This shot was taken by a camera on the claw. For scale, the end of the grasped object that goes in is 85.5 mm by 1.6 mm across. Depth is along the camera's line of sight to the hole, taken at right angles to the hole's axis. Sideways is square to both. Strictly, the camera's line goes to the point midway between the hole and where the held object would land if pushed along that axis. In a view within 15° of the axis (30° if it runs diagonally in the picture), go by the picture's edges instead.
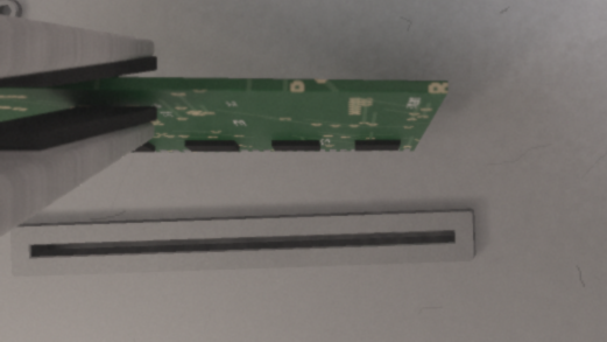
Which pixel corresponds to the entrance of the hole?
(242, 244)
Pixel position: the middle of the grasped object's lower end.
(182, 148)
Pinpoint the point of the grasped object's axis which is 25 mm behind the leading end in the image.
(156, 130)
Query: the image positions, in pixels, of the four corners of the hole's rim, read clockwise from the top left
(36, 245), (447, 231), (447, 242), (37, 256)
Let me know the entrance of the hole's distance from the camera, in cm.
20.8 cm
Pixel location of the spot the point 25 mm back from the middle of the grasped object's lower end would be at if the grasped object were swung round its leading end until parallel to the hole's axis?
(113, 171)
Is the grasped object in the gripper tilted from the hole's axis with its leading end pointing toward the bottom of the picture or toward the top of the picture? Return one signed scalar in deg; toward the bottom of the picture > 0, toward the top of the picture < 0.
7
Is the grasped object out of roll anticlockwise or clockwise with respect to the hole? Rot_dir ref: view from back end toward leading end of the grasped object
clockwise
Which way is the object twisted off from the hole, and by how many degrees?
Clockwise, 2°
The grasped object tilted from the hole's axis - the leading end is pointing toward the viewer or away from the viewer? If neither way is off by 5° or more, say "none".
away
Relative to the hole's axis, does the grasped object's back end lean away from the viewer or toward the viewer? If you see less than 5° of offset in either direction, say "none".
toward
